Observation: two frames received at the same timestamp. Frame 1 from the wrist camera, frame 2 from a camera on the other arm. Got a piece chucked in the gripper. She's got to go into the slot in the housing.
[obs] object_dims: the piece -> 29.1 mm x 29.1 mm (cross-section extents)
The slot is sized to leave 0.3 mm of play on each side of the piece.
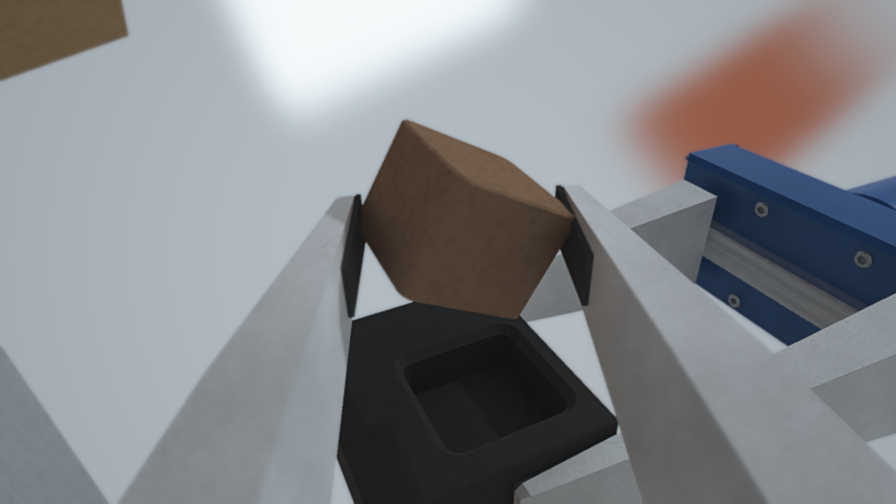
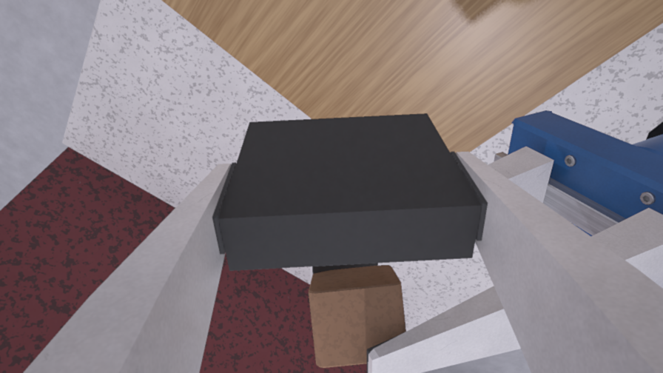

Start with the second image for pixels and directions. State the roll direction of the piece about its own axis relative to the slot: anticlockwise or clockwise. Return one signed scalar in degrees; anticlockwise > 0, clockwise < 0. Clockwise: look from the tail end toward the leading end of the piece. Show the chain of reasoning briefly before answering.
Across its leading end, its midline runs from (311, 281) to (394, 272)
Matched to the slot, that would run from (311, 281) to (394, 272)
So it's rolled about 0°
Answer: 0

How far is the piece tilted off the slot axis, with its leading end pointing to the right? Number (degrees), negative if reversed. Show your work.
Leading end at (353, 276)
20 mm back along its center line: (359, 335)
If it were straight, that would be at (353, 318)
The difference has a component of 5.6 px to the right
At about 2.85 px/mm, that's 5.6 / 2.85 = 2.0 mm
Its tail end leans asin(2.0 / 20) = 6° that way, so its leading end points to the left
Answer: -6

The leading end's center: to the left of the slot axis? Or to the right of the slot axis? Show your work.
Leading end at (353, 276), slot at (368, 215)
Gap along the axis ≈ 31.1 mm
Pushed straight in, it lands at (351, 200)
Its miss has a component of 16.6 px to the left
Scale that way ≈ 3.42 px/mm
Offset = 16.6 / 3.42 = 4.9 mm
Answer: Left

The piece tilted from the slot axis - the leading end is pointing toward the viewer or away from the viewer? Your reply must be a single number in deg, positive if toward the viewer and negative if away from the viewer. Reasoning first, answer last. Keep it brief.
Leading end at (353, 276)
20 mm back along its center line: (359, 335)
If it were straight, that would be at (353, 318)
The difference has a component of 22.3 px toward the viewer
At about 2.26 px/mm, that's 22.3 / 2.26 = 9.9 mm
Its tail end leans asin(9.9 / 20) = 30° that way, so its leading end points away from the viewer
Answer: -30

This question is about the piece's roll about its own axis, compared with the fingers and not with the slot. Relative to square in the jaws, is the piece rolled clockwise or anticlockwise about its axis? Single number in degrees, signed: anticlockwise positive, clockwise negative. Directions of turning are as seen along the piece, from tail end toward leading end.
26

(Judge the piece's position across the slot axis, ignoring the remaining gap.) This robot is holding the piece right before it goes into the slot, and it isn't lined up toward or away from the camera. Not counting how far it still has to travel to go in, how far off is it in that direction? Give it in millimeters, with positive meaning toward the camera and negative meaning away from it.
-8.2 mm

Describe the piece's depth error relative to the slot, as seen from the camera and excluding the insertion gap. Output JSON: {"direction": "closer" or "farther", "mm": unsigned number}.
{"direction": "farther", "mm": 8.2}

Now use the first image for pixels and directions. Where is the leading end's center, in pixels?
(434, 269)

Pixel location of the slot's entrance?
(481, 380)

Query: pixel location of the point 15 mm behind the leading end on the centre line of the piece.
(468, 206)

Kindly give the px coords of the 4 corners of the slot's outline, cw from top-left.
(398, 361), (505, 325), (573, 401), (451, 451)

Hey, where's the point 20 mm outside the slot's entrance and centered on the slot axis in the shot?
(481, 312)

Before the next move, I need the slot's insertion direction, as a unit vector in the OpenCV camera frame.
[0.03, 0.85, 0.53]

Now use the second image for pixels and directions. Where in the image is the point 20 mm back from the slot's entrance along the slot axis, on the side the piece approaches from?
(368, 268)

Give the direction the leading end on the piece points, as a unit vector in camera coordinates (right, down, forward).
[-0.10, -0.99, -0.02]

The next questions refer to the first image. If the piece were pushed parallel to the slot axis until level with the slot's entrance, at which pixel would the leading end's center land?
(440, 381)

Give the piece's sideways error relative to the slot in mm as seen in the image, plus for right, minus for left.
-9.6 mm
